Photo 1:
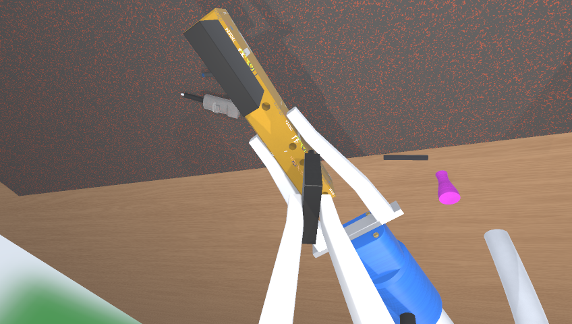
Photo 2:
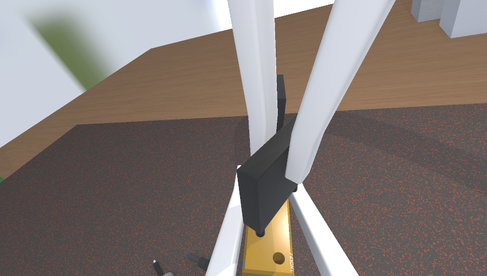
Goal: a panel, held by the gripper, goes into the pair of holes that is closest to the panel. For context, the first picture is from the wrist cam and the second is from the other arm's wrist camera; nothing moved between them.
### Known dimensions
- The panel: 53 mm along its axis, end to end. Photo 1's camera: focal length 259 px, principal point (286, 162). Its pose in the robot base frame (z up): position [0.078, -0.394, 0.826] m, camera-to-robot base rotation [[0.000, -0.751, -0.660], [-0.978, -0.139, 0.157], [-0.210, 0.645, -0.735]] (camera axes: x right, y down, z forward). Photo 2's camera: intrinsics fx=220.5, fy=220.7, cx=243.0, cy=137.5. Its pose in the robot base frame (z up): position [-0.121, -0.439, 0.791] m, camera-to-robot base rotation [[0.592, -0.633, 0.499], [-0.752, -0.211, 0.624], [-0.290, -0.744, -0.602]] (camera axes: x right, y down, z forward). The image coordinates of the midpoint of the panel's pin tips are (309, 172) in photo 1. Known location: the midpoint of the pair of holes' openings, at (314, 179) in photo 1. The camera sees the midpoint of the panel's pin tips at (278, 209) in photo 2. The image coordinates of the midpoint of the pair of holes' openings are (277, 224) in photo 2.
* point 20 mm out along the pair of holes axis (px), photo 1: (316, 193)
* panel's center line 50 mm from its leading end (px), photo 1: (310, 214)
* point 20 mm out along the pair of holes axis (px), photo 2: (281, 203)
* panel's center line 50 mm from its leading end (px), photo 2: (279, 146)
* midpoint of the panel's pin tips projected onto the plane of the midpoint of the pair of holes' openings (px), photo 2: (277, 211)
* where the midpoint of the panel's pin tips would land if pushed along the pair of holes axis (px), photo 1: (309, 171)

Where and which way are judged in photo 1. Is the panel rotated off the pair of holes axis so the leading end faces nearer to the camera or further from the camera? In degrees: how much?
nearer, 1 degree

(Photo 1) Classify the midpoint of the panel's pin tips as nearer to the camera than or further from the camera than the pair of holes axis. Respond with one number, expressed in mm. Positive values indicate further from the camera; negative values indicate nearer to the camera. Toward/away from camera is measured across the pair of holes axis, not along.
-8.5

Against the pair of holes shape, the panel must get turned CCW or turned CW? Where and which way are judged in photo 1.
CCW

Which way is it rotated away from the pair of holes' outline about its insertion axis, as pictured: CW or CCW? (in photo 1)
CW

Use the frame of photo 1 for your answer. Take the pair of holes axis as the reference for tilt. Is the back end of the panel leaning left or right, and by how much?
Left, 3°

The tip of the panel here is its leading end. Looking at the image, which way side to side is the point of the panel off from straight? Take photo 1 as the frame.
Right

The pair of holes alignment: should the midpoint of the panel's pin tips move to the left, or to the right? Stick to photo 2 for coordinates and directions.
right

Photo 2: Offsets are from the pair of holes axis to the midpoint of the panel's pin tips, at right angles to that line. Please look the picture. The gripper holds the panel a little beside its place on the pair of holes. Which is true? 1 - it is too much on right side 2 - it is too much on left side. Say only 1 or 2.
2
